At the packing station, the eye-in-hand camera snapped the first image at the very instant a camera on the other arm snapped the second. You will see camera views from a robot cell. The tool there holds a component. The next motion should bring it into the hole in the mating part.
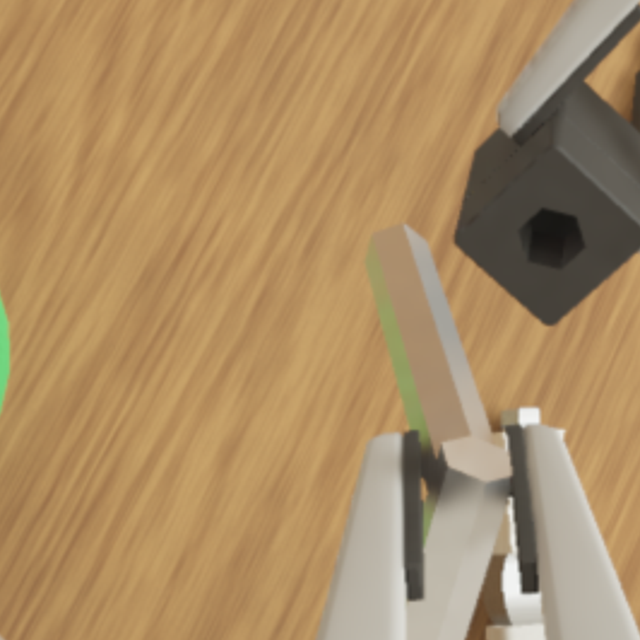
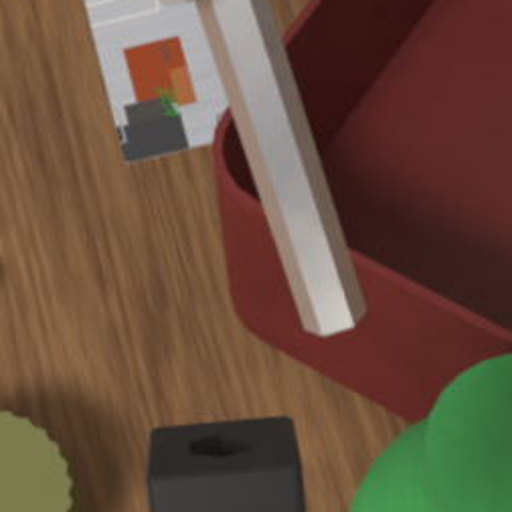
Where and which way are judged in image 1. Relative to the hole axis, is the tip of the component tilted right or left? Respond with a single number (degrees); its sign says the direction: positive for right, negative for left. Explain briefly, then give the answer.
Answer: Tip at [394, 249]
50 mm back along its center line: [467, 488]
If it were straight, that would be at [328, 465]
The difference has a component of 140.5 px right
At about 10.28 px/mm, that's 140.5 / 10.28 = 13.7 mm
Its tail end leans asin(13.7 / 50) = 16° that way, so its tip points left
Answer: -16

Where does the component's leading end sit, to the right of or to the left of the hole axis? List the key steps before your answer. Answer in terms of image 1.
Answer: Tip at [394, 249], hole at [551, 239]
Gap along the axis ≈ 10.8 mm
Pushed straight in, it lands at [405, 214]
Its miss has a component of 147.7 px left
Scale that way ≈ 7.96 px/mm
Offset = 147.7 / 7.96 = 18.6 mm
Answer: Left
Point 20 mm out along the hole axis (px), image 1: [542, 310]
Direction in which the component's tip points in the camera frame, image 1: [-0.13, -0.50, 0.86]
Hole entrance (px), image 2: [222, 445]
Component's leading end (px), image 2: [336, 323]
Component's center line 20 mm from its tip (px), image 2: [288, 174]
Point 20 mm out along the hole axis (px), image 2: [207, 281]
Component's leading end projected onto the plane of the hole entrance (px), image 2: [342, 406]
